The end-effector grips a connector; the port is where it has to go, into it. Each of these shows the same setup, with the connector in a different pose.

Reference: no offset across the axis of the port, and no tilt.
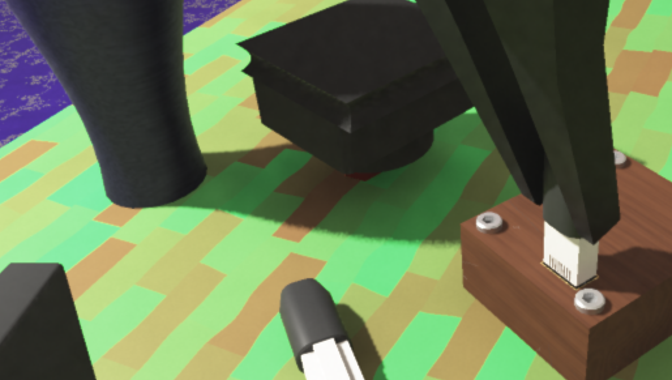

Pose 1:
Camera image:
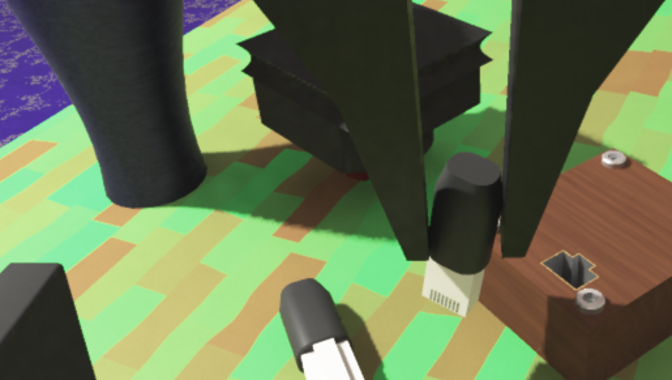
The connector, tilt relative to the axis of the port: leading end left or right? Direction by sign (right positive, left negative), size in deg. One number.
-10
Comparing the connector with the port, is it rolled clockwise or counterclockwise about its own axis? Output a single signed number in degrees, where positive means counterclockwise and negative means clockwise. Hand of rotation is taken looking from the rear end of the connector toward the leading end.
25

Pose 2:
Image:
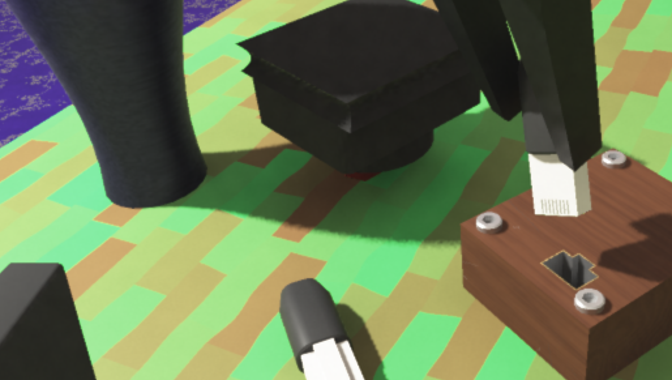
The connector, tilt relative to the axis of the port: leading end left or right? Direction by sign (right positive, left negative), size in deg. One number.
9
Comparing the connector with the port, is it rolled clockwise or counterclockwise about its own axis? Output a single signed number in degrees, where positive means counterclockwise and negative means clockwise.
17

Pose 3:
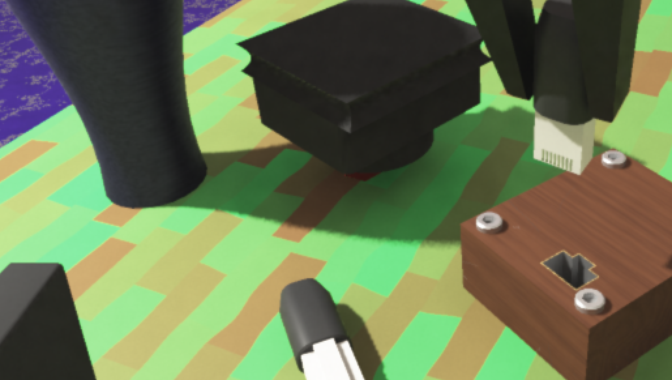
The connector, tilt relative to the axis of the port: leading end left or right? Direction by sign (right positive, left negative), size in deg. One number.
-1
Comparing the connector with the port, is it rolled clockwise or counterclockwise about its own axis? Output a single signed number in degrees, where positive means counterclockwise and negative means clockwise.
21

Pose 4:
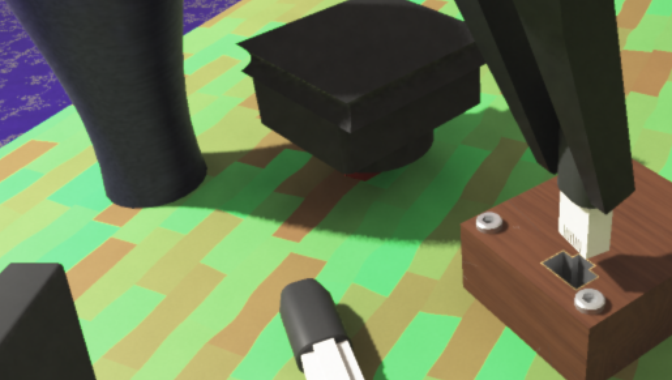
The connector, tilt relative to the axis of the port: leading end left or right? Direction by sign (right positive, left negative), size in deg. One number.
0
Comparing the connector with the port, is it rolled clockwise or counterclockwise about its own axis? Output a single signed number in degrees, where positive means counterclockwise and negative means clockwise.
-10

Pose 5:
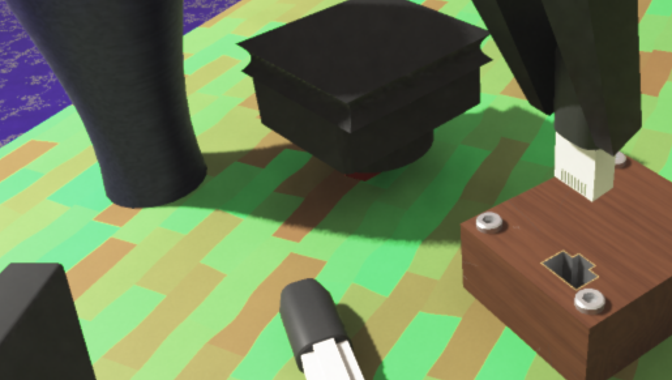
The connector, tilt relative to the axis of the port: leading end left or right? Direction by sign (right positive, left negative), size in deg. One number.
0
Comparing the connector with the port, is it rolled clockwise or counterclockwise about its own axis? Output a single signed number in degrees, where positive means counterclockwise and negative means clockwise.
3

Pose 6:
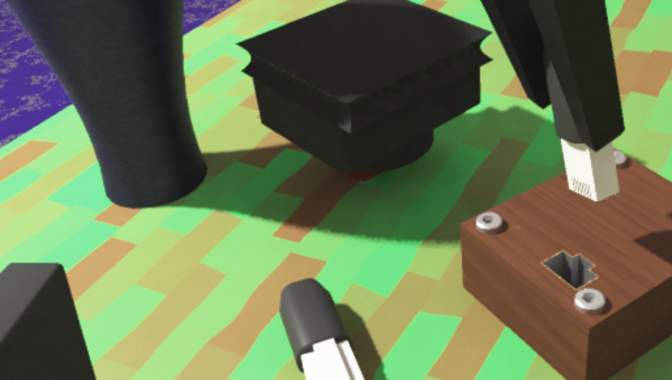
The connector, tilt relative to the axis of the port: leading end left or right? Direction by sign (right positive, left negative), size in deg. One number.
12
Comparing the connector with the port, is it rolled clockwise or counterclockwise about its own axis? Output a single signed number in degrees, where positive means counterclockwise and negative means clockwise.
-9
